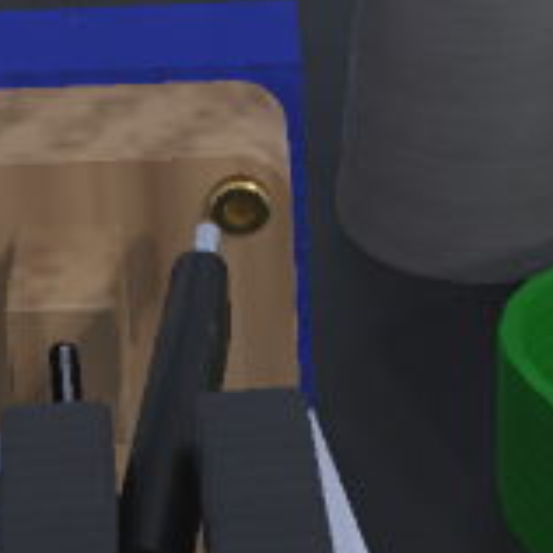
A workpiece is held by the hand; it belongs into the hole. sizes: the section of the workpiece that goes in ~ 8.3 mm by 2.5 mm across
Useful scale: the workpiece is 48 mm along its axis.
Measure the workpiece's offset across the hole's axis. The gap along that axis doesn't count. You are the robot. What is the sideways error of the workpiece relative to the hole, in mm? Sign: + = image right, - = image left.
+13.4 mm
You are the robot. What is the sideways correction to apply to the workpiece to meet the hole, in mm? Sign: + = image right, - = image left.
-13.4 mm
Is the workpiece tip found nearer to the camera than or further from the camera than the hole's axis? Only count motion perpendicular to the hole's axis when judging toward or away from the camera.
nearer
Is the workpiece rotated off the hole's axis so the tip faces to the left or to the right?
right
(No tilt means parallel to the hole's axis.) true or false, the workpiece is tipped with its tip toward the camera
false
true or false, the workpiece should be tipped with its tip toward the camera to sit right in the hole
true
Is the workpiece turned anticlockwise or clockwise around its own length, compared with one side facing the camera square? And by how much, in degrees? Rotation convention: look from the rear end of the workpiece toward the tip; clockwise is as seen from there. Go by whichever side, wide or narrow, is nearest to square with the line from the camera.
anticlockwise, 12°
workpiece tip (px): (210, 260)
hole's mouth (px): (65, 378)
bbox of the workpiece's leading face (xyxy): [195, 221, 224, 298]
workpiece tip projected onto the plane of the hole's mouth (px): (209, 243)
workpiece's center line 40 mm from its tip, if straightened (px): (211, 549)
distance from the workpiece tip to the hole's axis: 21.4 mm
